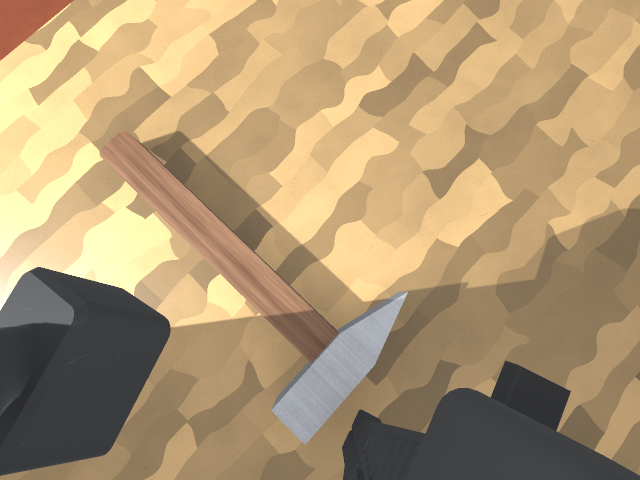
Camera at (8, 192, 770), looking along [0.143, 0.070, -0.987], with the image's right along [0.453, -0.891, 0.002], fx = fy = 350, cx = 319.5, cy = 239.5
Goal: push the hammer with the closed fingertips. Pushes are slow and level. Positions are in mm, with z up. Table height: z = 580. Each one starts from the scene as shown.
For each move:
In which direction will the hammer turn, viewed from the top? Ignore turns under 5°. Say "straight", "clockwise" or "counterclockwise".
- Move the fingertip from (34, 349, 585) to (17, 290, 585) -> straight
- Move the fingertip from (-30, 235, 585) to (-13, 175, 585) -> clockwise
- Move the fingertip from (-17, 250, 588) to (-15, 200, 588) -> clockwise
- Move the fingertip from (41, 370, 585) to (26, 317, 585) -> straight
